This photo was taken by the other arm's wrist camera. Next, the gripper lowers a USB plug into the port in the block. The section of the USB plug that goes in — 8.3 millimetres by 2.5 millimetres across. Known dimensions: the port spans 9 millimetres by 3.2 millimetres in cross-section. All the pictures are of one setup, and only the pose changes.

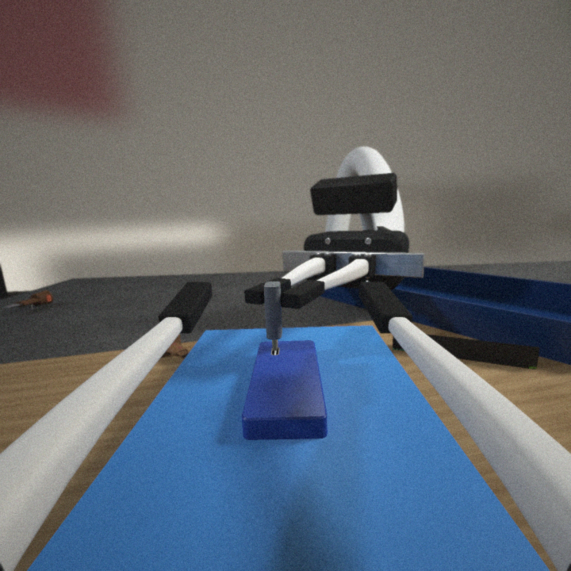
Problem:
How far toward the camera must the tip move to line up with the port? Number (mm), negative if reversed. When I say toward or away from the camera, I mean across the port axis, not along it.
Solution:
+4
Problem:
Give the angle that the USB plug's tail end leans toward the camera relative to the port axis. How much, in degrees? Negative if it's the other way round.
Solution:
0
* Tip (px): (275, 347)
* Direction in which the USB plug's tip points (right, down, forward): [0.04, 0.97, 0.22]

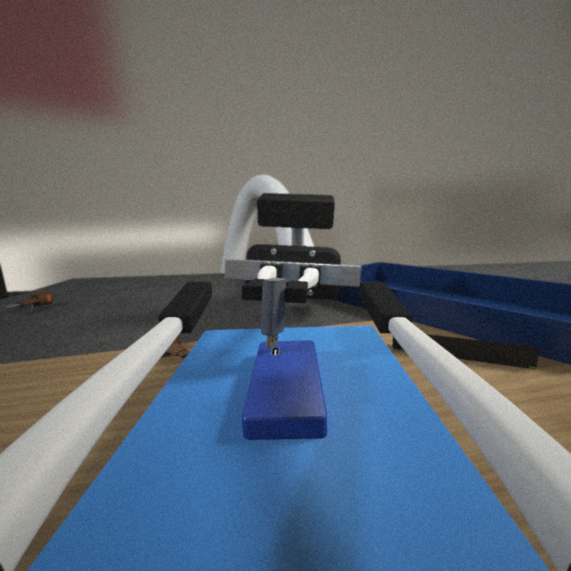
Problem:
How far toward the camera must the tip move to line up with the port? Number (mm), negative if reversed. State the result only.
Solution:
0
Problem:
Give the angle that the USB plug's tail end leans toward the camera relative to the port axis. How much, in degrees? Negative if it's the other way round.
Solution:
-5
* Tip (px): (272, 345)
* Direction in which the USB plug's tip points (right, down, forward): [-0.05, 0.99, 0.13]

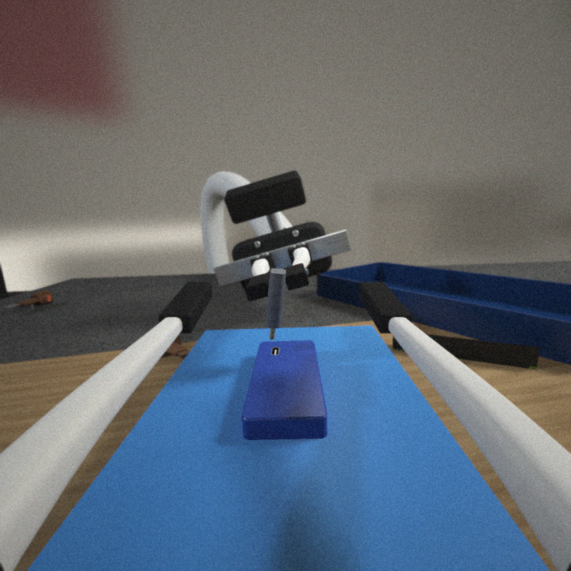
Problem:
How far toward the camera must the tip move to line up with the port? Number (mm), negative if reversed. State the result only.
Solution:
+1
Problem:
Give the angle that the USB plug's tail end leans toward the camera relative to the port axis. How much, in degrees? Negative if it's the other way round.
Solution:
+1
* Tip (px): (272, 336)
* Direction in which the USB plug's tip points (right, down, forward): [-0.10, 0.97, 0.23]
